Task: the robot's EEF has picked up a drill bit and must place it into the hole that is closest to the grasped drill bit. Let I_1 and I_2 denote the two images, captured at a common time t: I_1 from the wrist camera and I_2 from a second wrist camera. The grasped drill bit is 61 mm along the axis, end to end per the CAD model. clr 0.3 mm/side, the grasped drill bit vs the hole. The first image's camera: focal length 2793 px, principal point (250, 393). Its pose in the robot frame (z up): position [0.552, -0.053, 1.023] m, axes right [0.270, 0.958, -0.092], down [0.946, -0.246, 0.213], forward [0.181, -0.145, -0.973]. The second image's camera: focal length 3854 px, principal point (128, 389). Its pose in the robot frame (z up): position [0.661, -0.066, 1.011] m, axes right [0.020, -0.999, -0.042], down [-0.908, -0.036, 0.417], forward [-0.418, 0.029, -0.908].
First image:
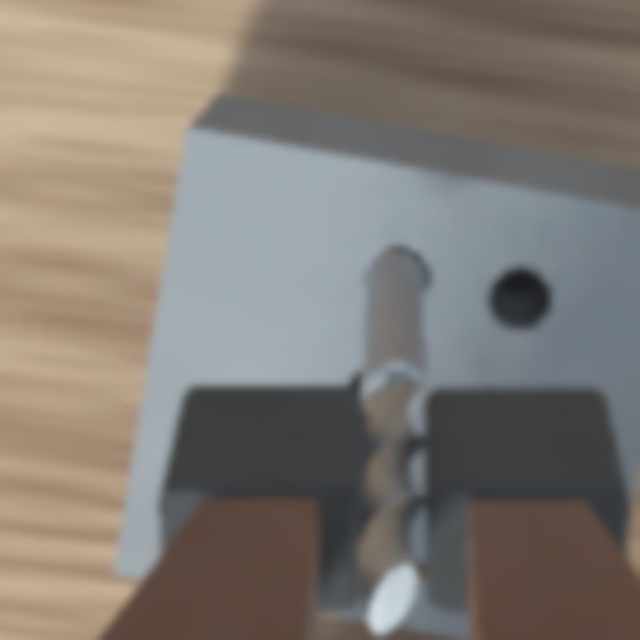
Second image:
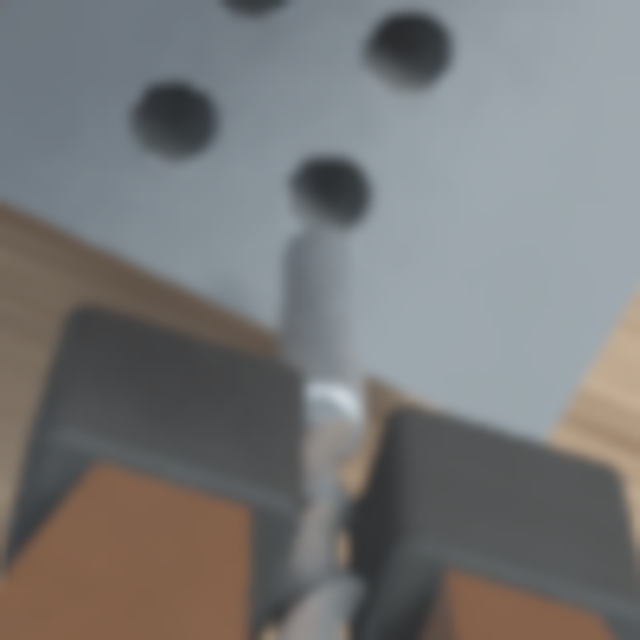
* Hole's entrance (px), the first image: (398, 276)
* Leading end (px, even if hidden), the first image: (395, 275)
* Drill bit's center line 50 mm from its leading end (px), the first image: (393, 524)
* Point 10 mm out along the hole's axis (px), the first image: (392, 301)
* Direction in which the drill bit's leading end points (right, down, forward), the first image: [0.05, -0.31, 0.95]
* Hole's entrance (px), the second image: (327, 197)
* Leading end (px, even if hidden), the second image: (321, 261)
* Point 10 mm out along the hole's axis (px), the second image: (328, 269)
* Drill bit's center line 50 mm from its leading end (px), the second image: (317, 613)
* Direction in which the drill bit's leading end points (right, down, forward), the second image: [0.05, -0.31, 0.95]
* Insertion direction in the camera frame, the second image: [0.04, -0.42, 0.91]
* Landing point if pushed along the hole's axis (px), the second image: (320, 216)
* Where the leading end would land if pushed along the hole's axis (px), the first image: (398, 261)

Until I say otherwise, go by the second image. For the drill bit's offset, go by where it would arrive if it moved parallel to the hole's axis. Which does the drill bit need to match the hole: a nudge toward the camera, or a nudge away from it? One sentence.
It needs a nudge toward the camera.

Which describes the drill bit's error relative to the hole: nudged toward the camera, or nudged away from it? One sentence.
It's nudged away from the camera.

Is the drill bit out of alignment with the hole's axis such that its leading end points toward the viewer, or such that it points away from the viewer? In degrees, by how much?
Away, 6 deg

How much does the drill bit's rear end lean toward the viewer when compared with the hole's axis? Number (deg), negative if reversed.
6

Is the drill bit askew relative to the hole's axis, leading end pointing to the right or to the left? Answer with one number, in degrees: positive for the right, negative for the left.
0
